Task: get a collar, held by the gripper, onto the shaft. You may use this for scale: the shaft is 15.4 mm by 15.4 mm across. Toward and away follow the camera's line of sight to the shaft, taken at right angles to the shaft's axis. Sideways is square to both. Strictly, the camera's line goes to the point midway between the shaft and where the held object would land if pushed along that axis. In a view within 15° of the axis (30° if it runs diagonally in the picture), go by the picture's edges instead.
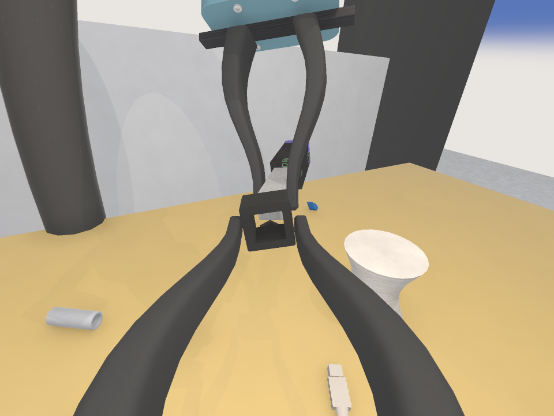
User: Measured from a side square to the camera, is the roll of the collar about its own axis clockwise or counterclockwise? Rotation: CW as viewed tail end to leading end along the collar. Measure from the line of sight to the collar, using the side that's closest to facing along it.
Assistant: counterclockwise
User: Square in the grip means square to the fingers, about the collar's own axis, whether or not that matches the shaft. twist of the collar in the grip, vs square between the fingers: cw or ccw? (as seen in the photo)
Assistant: ccw
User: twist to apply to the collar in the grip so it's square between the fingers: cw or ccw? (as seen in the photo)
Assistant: cw
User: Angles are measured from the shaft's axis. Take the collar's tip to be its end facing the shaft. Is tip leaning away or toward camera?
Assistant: away
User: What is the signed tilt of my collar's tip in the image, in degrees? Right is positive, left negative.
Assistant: -11°
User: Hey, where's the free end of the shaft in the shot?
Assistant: [269, 209]
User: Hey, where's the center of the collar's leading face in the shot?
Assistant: [268, 212]
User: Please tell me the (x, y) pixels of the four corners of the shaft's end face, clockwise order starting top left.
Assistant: [258, 201], [278, 200], [280, 218], [261, 218]
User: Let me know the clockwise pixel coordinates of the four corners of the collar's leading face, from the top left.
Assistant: [241, 195], [287, 188], [293, 229], [249, 235]
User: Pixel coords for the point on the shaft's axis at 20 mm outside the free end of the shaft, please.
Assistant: [260, 227]
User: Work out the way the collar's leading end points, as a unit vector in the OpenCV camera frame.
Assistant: [-0.03, -0.42, 0.91]
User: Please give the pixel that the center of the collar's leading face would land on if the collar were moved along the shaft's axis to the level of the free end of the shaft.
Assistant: [269, 210]
